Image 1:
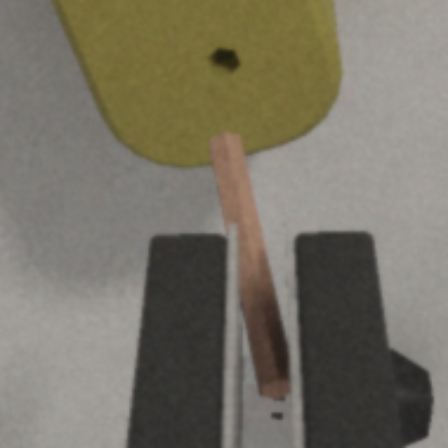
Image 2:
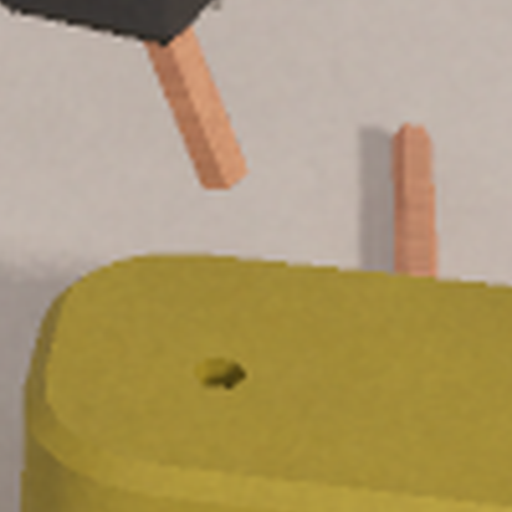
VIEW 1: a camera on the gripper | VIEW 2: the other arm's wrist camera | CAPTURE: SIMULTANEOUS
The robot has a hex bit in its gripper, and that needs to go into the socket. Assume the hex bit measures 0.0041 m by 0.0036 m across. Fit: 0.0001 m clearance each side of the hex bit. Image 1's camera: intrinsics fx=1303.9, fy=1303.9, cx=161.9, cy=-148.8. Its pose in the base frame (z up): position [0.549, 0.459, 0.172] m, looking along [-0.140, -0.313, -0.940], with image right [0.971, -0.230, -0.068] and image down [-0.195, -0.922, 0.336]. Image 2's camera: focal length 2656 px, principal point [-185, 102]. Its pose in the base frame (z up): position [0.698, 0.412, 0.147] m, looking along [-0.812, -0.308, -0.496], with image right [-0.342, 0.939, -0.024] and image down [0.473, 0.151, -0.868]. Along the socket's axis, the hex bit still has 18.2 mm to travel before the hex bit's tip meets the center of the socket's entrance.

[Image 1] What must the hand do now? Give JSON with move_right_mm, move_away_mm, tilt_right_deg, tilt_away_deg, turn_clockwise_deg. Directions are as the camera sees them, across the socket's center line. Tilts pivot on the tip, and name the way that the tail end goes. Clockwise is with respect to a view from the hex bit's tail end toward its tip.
{"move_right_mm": -0.5, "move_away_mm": -0.4, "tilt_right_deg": -12, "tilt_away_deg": -18, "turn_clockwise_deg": -16}
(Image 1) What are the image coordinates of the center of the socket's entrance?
[224, 61]
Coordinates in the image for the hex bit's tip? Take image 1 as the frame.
[224, 141]
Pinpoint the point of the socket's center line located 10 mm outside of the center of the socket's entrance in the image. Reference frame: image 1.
[222, 102]
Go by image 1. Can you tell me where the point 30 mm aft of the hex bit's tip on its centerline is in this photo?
[276, 383]
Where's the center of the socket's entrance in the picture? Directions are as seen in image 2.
[219, 373]
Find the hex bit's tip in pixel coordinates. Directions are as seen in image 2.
[224, 176]
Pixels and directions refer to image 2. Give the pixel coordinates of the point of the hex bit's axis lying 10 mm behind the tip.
[181, 68]
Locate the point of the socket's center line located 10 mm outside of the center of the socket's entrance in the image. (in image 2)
[226, 266]
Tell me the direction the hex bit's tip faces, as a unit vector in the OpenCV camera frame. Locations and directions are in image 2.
[0.39, 0.80, 0.45]
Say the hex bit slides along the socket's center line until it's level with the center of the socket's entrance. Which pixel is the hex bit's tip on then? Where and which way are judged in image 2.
[212, 374]
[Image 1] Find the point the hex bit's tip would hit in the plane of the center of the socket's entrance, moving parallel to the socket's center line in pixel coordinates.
[227, 64]
